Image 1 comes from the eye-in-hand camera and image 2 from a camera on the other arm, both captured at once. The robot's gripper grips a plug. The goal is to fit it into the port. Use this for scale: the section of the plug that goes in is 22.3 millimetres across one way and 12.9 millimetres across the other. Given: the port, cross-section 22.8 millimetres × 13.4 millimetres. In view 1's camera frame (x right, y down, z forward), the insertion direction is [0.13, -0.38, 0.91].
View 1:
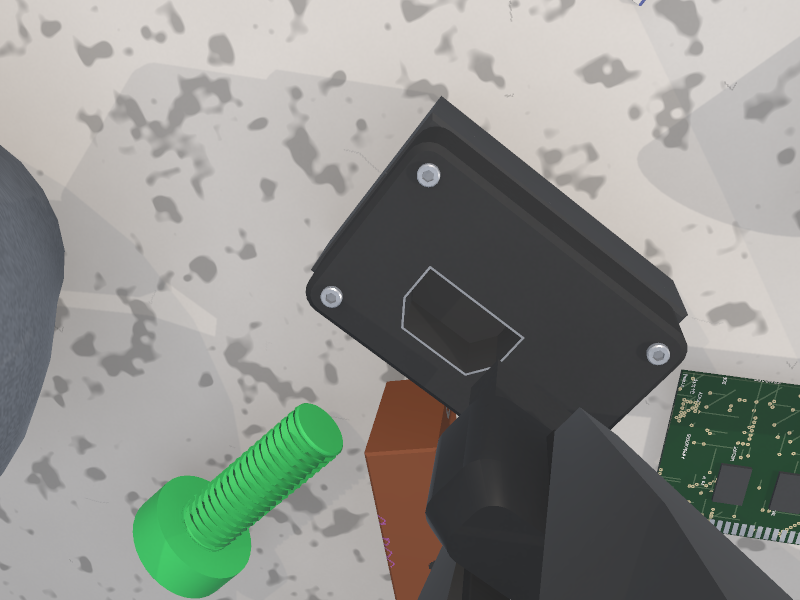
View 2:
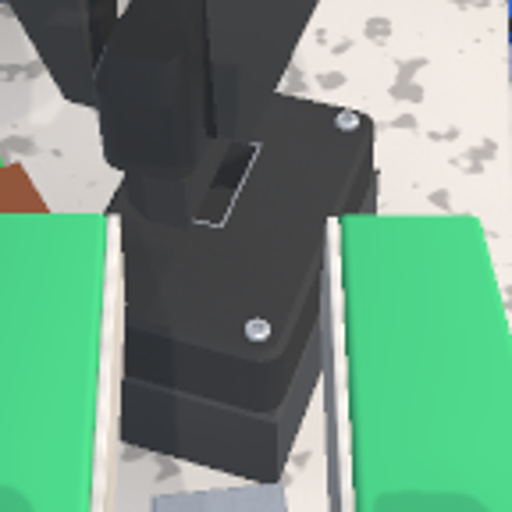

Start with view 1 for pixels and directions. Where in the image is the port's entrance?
(455, 327)

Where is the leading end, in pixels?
(523, 416)

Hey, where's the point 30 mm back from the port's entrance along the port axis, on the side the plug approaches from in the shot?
(441, 401)

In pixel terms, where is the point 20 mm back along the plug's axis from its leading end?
(521, 484)

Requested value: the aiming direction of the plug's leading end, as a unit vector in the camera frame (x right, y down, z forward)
[0.14, -0.43, 0.89]

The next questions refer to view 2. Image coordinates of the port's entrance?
(207, 176)

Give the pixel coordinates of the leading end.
(176, 179)

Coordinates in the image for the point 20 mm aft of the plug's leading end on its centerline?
(167, 98)

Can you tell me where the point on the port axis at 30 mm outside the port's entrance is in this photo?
(204, 61)

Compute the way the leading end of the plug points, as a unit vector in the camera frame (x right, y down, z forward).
[0.10, 0.71, 0.70]

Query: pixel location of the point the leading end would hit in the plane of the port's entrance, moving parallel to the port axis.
(178, 239)

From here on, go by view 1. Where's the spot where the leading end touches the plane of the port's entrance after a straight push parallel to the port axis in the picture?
(523, 376)

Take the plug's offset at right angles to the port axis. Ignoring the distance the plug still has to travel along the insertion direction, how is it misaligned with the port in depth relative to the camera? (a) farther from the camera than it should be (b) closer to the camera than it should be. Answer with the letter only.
a

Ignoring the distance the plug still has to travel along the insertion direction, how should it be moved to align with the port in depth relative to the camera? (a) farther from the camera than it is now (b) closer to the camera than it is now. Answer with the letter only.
b

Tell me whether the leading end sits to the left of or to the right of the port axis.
Right

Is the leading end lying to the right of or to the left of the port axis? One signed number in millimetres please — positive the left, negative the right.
-14

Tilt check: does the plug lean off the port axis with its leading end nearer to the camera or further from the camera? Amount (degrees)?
2.8° nearer

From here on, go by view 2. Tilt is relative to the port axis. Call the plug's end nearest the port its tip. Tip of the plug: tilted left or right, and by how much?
Right by 2.8°
